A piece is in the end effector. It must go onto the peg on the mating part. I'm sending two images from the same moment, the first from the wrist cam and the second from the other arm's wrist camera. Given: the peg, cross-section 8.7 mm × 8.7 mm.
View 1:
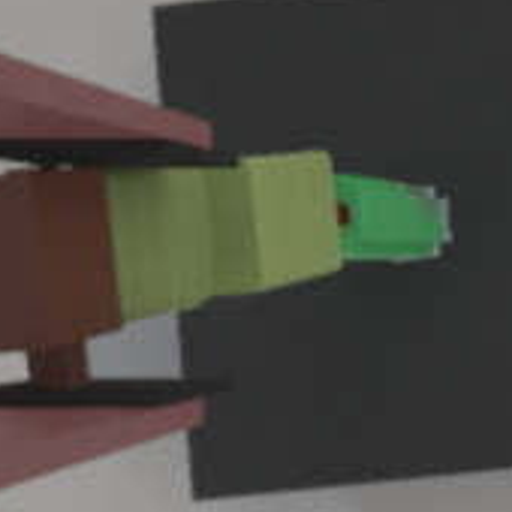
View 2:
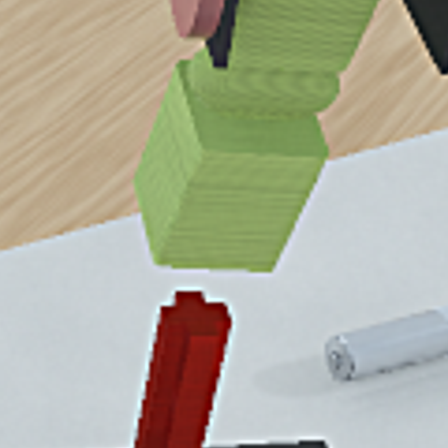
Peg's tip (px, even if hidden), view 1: [236, 210]
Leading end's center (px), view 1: [281, 215]
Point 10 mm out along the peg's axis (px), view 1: [203, 207]
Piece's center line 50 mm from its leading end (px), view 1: [31, 258]
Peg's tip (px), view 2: [196, 313]
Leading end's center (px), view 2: [202, 225]
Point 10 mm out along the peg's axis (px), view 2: [209, 254]
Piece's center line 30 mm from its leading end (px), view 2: [275, 51]
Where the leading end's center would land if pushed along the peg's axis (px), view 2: [193, 265]
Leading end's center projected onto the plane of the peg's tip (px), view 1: [301, 216]
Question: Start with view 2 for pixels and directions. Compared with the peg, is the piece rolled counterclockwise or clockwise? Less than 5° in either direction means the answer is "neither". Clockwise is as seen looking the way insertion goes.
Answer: neither
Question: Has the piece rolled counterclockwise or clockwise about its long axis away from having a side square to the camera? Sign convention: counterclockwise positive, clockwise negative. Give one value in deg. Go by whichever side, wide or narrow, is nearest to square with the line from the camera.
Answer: 27.6
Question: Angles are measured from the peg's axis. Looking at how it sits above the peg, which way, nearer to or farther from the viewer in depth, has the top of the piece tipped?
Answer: Toward the viewer
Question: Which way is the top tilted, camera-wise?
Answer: Toward the camera.
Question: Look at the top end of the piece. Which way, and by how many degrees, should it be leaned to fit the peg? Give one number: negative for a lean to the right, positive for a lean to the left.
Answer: +8.4°
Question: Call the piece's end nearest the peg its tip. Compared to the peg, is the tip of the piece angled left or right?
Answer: Left.
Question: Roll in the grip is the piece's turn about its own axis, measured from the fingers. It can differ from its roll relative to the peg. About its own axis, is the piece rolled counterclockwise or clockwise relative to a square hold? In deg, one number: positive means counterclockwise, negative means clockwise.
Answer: 4.6
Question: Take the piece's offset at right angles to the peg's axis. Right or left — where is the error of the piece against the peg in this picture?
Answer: Left
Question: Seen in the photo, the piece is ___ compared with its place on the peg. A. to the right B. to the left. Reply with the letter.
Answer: B
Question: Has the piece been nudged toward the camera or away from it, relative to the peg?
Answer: Away from it
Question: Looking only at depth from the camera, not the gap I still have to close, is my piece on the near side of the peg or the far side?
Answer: It's on the far side.
